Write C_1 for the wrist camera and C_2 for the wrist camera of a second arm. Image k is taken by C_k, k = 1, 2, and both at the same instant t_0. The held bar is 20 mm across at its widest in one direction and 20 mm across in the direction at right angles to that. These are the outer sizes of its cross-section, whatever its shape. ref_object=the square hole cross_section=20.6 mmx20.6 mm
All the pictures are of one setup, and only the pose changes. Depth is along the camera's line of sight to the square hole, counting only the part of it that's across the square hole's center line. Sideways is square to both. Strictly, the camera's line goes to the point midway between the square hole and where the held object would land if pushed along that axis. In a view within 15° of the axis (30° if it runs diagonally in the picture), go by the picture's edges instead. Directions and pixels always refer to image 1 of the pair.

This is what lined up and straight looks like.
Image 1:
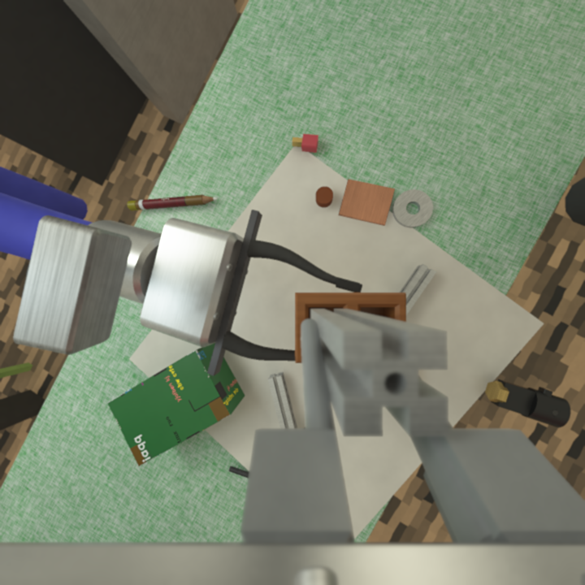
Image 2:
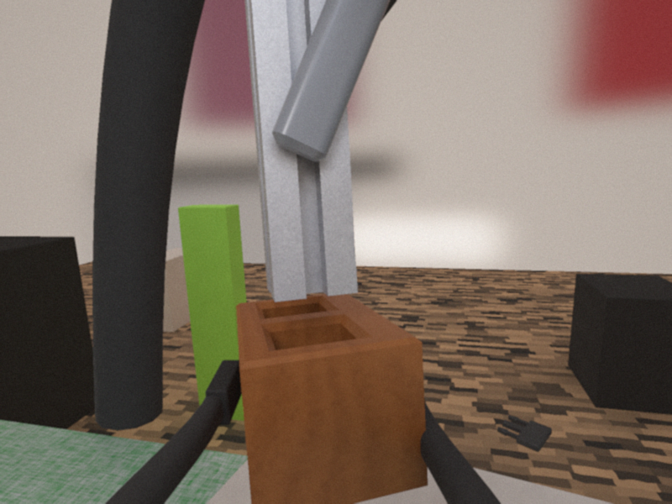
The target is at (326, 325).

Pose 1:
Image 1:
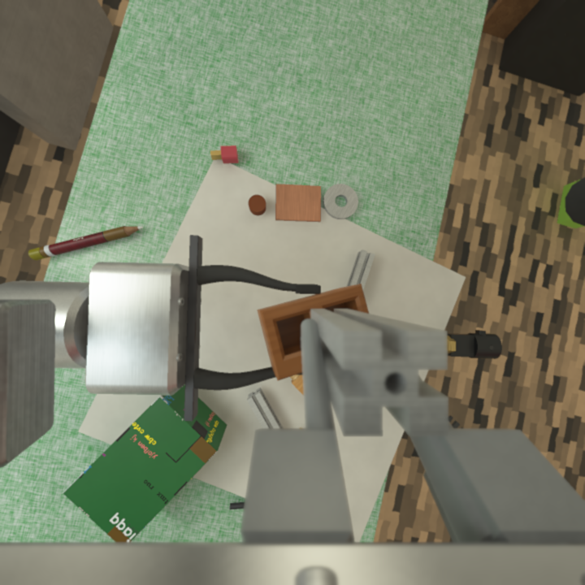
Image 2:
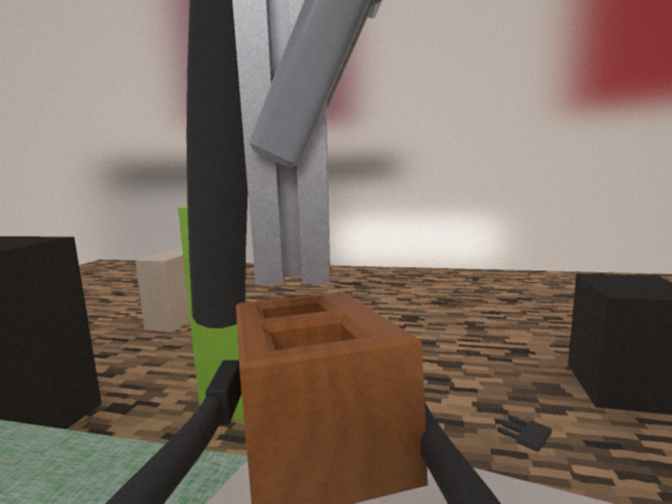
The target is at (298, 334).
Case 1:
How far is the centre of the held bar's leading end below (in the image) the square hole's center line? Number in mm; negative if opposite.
-9.5
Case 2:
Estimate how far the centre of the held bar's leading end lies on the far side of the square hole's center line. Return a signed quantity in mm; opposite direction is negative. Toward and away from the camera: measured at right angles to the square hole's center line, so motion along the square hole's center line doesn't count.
+11.7

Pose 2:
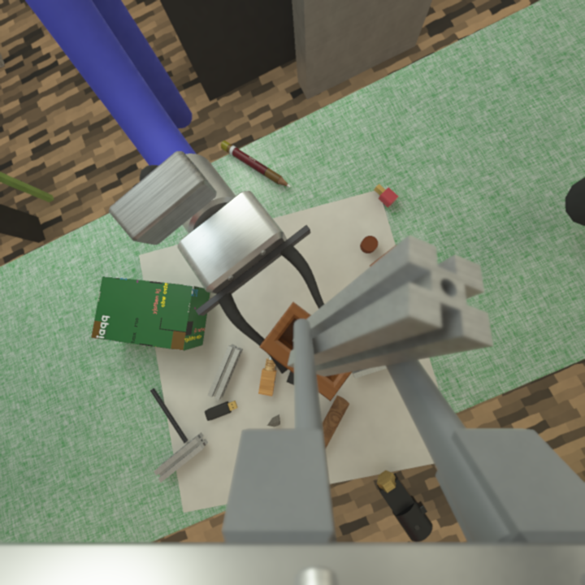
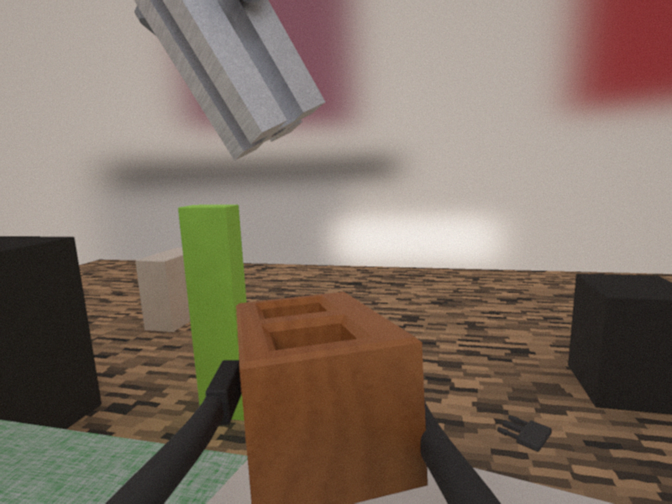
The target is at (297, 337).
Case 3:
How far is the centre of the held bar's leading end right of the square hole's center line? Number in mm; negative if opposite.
+5.4
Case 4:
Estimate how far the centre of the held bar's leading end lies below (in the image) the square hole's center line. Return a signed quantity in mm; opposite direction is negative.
-1.7

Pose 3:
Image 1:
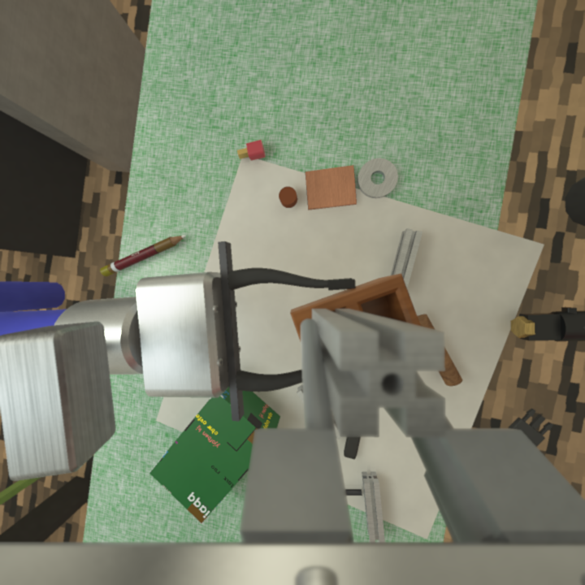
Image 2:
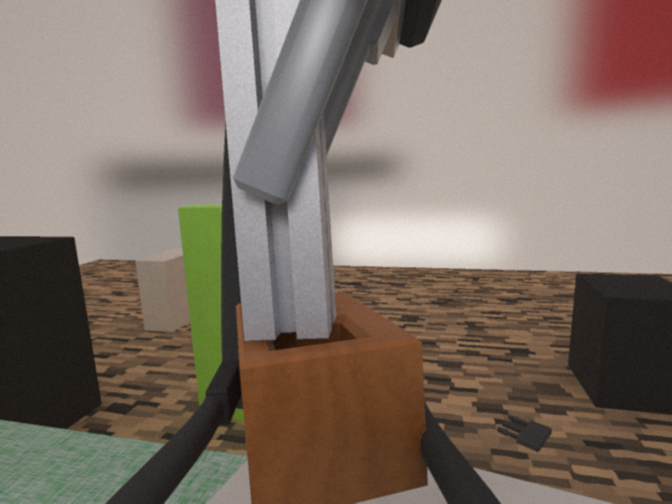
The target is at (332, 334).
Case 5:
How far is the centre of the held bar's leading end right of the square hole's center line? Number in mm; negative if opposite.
-1.6
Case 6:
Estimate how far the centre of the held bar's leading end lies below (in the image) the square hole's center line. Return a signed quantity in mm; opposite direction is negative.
-4.3
